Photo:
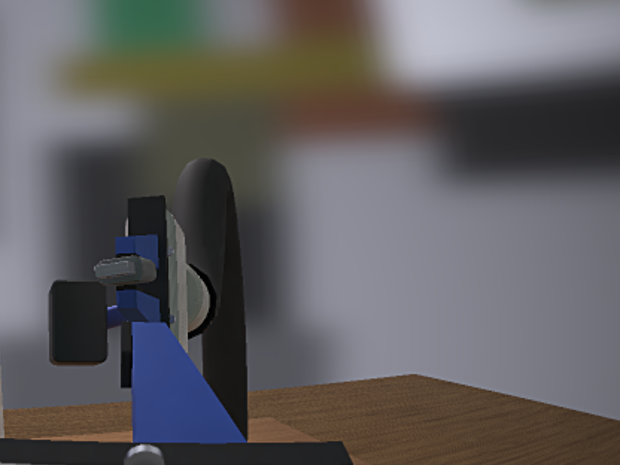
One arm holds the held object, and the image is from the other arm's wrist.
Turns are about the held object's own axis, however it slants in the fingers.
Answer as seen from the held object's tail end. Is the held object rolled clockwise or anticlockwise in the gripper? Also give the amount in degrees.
6° clockwise

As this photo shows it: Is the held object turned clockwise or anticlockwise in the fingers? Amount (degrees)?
6° anticlockwise
